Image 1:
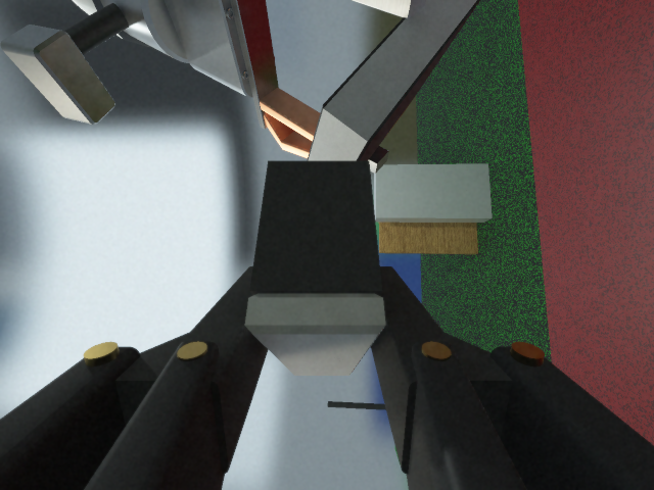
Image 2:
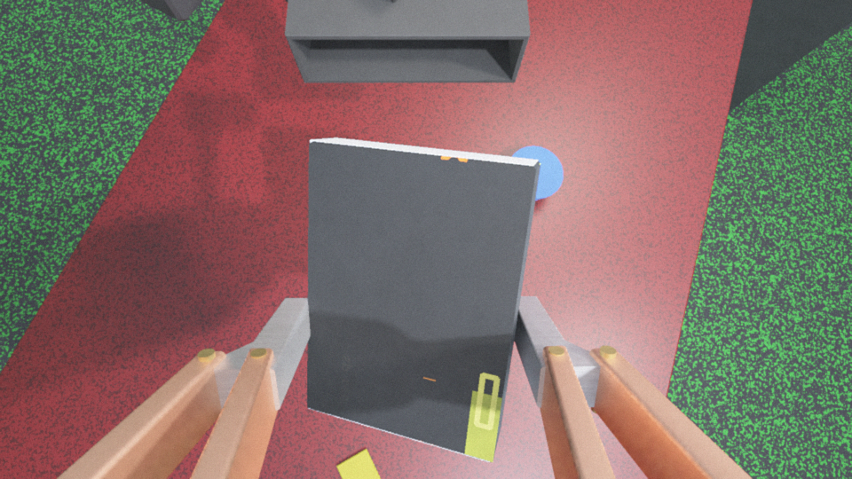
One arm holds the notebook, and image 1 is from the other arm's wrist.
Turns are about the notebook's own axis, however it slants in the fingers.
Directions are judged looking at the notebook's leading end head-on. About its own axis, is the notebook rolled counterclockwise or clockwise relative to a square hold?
Clockwise
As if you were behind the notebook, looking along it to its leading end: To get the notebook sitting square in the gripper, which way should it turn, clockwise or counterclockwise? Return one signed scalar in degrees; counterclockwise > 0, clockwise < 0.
-18.3
